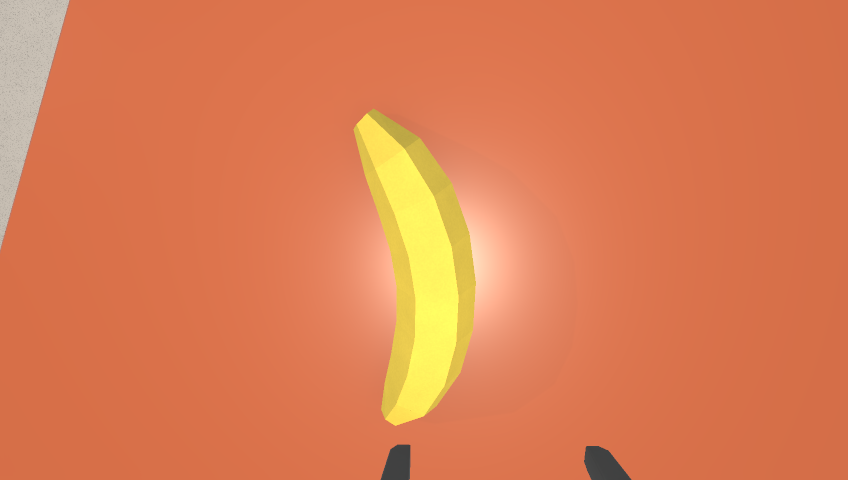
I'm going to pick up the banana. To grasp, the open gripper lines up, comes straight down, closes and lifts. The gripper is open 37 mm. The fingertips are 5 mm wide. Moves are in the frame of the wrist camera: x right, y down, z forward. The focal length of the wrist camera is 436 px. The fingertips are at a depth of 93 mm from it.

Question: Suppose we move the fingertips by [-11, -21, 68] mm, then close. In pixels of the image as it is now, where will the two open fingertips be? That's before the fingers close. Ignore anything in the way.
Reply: [386, 306] and [486, 307]

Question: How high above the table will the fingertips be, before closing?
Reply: 30 mm

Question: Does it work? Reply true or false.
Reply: false

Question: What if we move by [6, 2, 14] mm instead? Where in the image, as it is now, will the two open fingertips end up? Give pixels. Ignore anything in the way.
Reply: [435, 433] and [587, 434]

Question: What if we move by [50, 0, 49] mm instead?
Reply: [570, 379] and [684, 380]

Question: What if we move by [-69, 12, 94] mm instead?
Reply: [257, 372] and [343, 373]

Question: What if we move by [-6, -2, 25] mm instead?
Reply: [391, 401] and [529, 402]

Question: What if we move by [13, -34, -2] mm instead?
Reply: [473, 293] and [652, 294]

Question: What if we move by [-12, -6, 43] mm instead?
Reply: [375, 364] and [494, 365]

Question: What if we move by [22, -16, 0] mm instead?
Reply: [514, 377] and [689, 379]
